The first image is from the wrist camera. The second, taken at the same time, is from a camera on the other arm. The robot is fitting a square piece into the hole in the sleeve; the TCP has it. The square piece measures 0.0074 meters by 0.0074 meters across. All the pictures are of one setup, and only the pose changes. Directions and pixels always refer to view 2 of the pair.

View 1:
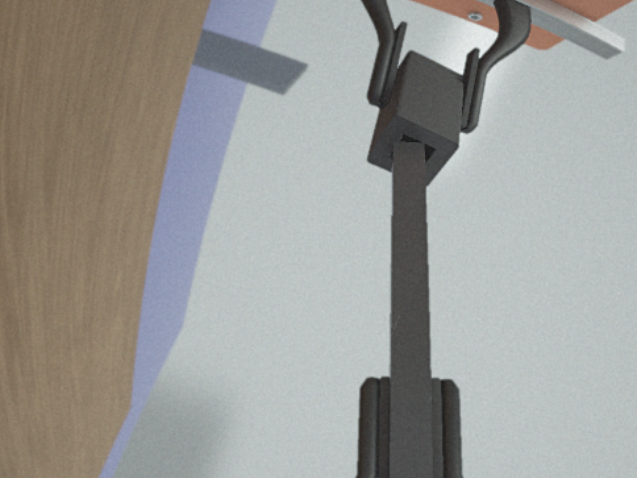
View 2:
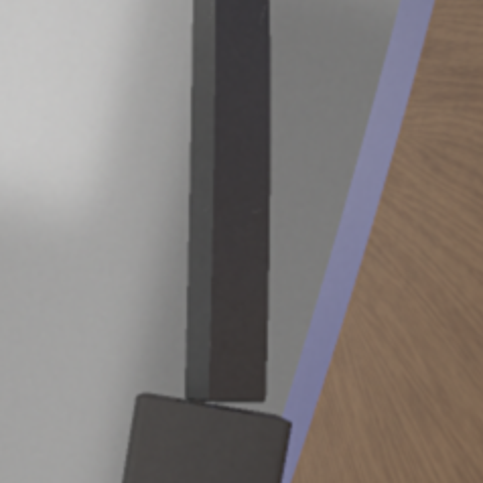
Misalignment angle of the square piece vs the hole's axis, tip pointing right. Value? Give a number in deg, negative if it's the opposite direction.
7.9
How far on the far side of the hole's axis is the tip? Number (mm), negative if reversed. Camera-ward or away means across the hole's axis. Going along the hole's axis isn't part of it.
-0.5

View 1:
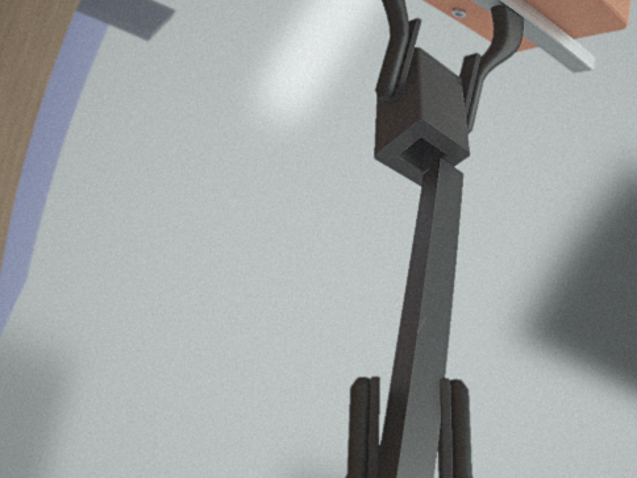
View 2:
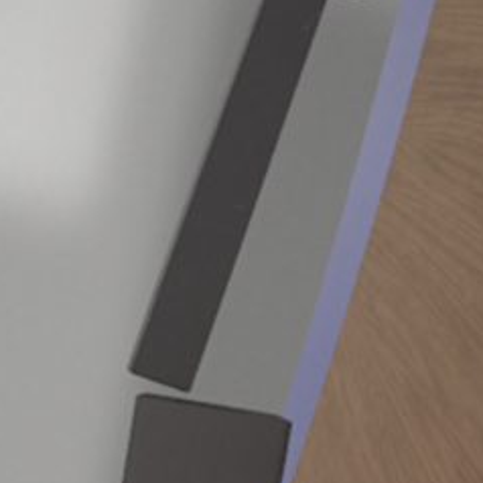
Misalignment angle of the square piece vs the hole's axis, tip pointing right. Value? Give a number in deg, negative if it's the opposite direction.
-9.9

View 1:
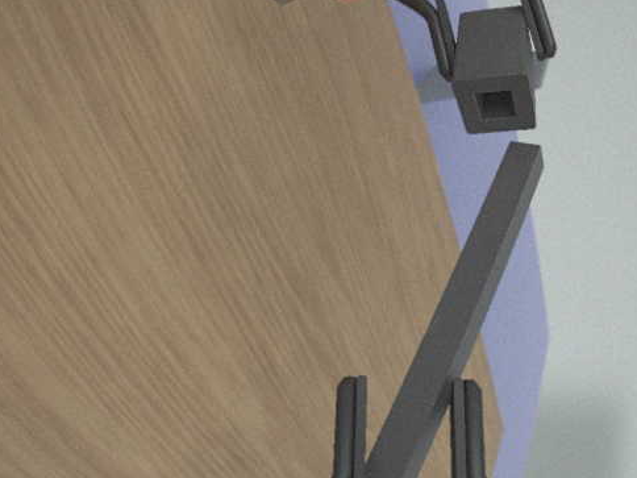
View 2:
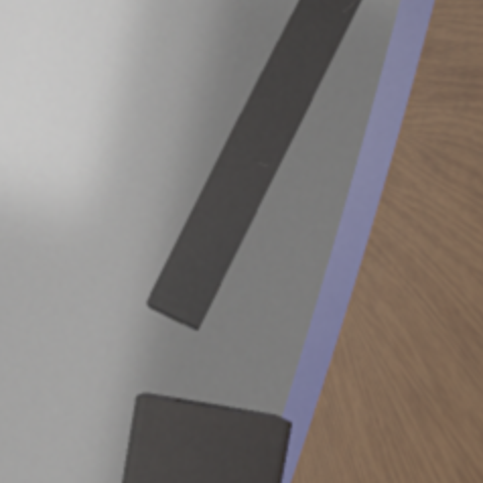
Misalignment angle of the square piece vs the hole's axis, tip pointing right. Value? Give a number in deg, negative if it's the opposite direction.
-16.7
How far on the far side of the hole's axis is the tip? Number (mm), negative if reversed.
6.8

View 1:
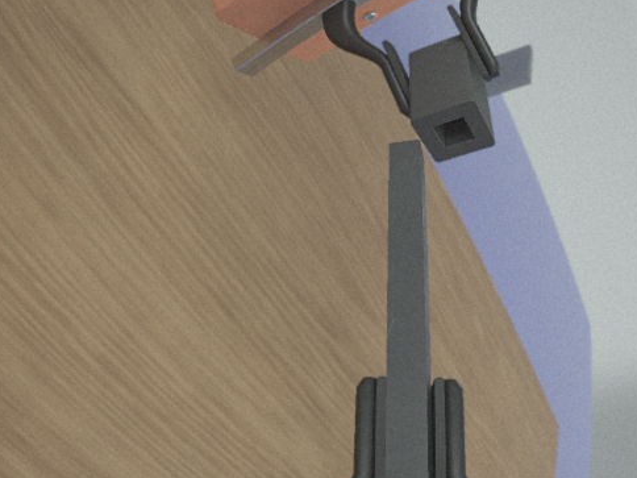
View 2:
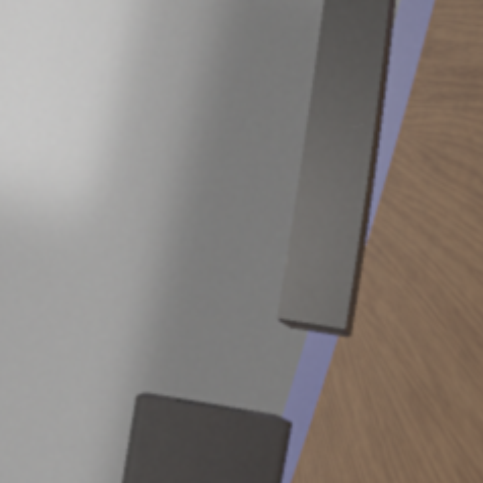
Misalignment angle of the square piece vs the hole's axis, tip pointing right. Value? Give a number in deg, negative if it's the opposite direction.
0.0
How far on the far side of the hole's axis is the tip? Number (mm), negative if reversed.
-8.1

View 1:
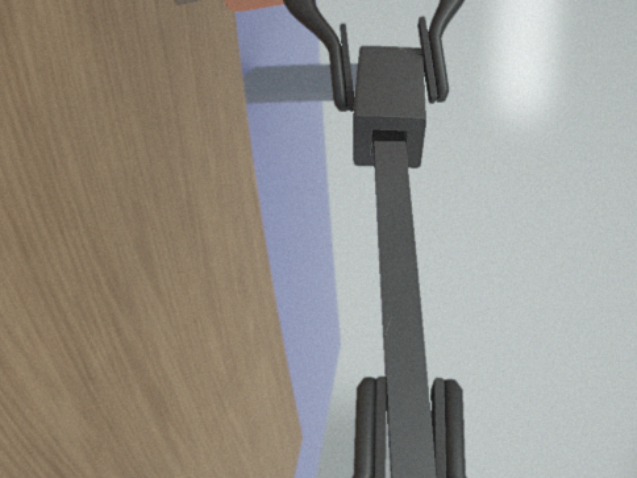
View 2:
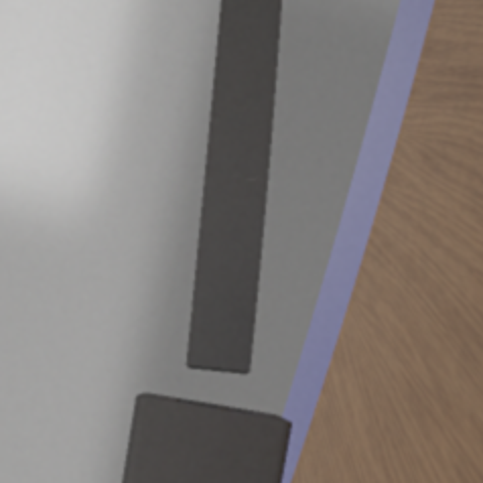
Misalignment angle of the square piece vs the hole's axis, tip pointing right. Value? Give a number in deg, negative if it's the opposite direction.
3.7
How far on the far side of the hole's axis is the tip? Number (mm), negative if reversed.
-1.3
